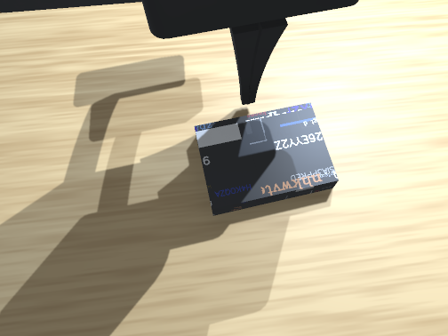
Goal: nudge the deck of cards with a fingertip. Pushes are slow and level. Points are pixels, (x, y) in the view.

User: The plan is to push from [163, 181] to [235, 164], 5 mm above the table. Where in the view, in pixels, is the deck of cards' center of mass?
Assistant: [263, 157]

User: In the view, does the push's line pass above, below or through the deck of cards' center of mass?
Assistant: Through it

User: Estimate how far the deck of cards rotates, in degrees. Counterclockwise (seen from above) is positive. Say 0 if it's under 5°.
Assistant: 0
